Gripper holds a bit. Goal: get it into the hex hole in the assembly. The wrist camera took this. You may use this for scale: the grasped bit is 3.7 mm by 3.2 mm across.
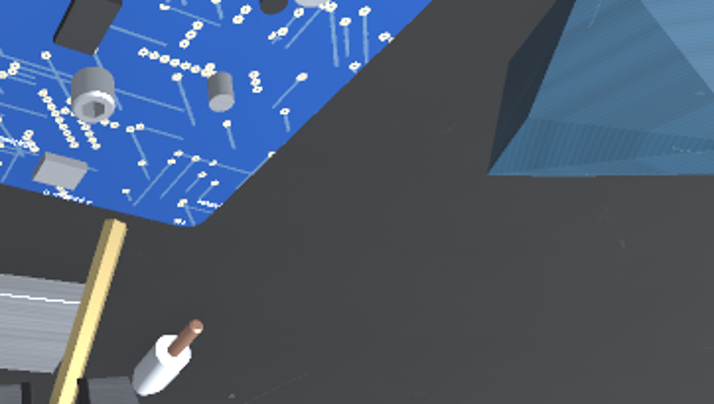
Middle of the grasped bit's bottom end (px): [116, 223]
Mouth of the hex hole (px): [93, 109]
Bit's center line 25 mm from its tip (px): [69, 379]
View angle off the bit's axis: 69 degrees
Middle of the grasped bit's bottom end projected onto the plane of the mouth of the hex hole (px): [111, 112]
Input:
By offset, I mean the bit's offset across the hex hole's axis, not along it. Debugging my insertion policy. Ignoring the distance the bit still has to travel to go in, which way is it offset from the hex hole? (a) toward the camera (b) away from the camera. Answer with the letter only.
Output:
b
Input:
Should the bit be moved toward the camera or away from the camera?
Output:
toward the camera
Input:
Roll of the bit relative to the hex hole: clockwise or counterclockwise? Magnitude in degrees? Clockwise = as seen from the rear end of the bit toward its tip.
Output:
Can't tell exactly from this view: probably between 19 degrees clockwise and 10 degrees counterclockwise. A closer look or another angle would help.
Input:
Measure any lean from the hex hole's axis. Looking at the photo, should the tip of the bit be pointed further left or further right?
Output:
It should be pointed further left.
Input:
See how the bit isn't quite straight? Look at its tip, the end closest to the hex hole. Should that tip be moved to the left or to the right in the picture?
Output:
Left
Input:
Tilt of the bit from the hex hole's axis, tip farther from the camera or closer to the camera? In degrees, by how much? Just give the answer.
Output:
Closer, 11 degrees
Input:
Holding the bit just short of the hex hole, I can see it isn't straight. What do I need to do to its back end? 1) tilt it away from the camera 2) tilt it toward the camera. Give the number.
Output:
2
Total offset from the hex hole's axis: 3.0 mm
